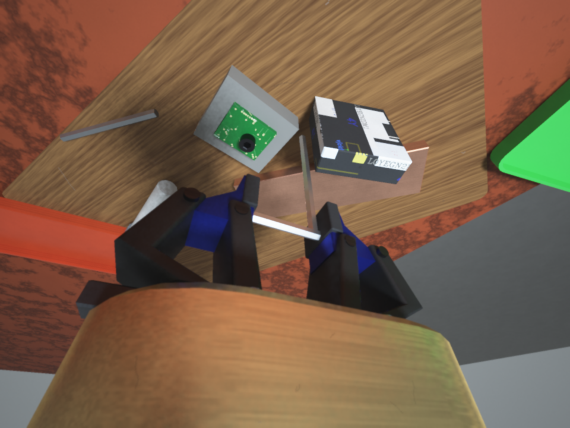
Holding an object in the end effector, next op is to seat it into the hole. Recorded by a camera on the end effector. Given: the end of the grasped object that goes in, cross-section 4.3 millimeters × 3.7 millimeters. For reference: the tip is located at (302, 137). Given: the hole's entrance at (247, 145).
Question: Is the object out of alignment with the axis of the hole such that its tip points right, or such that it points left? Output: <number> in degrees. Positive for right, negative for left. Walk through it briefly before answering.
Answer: Tip at (302, 137)
50 mm back along its center line: (308, 190)
If it were straight, that would be at (306, 194)
The difference has a component of 0.9 px right
At about 2.06 px/mm, that's 0.9 / 2.06 = 0.4 mm
Its rear end leans asin(0.4 / 50) = 0° that way
=> 0
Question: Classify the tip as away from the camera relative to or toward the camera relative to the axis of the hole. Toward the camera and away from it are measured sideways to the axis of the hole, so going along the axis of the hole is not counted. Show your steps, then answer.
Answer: Tip at (302, 137), hole at (247, 145)
Gap along the axis ≈ 0.2 mm
Pushed straight in, it lands at (302, 137)
Its miss has a component of 12.3 px toward the camera
Scale that way ≈ 1.4 px/mm
Offset = 12.3 / 1.4 = 8.8 mm
=> toward
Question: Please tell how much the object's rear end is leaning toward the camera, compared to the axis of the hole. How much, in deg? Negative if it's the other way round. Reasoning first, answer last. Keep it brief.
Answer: Tip at (302, 137)
50 mm back along its center line: (308, 190)
If it were straight, that would be at (306, 194)
The difference has a component of 3.4 px toward the camera
At about 1.54 px/mm, that's 3.4 / 1.54 = 2.2 mm
Its rear end leans asin(2.2 / 50) = 3° that way, so its tip points away from the camera
=> 3
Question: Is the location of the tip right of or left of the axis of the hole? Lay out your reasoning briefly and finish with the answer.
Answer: Tip at (302, 137), hole at (247, 145)
Gap along the axis ≈ 0.2 mm
Pushed straight in, it lands at (302, 137)
Its miss has a component of 54.8 px right
Scale that way ≈ 1.6 px/mm
Offset = 54.8 / 1.6 = 34.2 mm
=> right
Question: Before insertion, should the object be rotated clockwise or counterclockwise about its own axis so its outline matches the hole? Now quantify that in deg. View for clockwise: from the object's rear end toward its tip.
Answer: Unclear from this view: somewhere between 50° clockwise and 10° clockwise. I'd look again from closer, or from another side.
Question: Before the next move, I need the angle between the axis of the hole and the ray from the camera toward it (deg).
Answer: 34°
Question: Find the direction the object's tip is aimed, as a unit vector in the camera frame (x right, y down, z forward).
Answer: [-0.01, -0.72, 0.69]
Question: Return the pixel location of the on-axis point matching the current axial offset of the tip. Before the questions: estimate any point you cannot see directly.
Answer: (246, 146)
